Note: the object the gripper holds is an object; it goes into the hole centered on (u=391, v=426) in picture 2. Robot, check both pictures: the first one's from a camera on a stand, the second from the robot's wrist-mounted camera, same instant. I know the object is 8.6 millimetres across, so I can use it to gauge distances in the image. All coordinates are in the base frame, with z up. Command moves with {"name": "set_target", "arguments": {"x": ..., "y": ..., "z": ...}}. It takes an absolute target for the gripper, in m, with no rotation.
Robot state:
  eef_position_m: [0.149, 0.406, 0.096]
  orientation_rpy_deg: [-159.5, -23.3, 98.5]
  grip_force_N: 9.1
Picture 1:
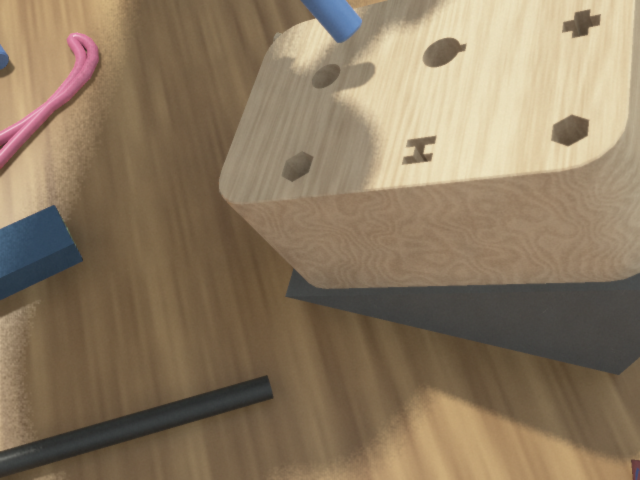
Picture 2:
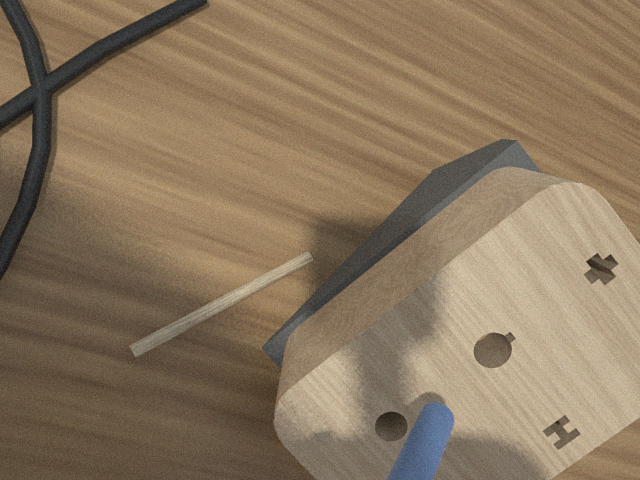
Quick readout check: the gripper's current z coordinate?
0.096 m
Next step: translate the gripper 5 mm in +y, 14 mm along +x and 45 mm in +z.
{"name": "set_target", "arguments": {"x": 0.163, "y": 0.411, "z": 0.141}}
